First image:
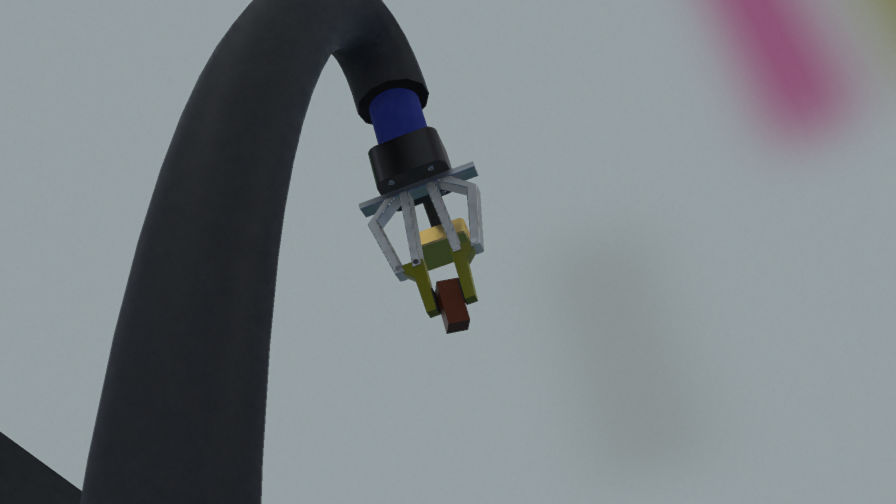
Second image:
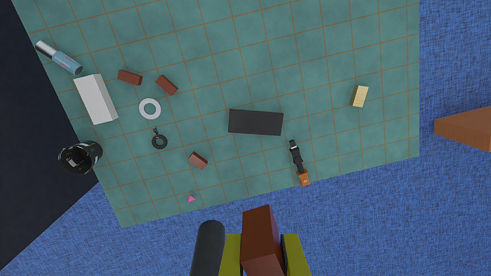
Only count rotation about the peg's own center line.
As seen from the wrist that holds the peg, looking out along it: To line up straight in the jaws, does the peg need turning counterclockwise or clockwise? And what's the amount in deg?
Clockwise, 20°
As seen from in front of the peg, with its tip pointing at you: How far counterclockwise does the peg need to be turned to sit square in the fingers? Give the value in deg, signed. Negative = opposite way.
20
